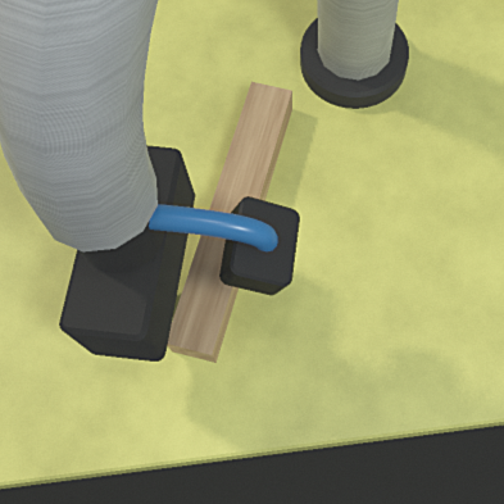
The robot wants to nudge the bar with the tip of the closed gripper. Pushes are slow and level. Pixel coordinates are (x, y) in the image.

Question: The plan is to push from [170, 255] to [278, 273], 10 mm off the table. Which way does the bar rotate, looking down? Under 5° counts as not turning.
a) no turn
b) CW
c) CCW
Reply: c

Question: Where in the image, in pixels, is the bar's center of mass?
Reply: [234, 215]

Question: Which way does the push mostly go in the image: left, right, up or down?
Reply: right
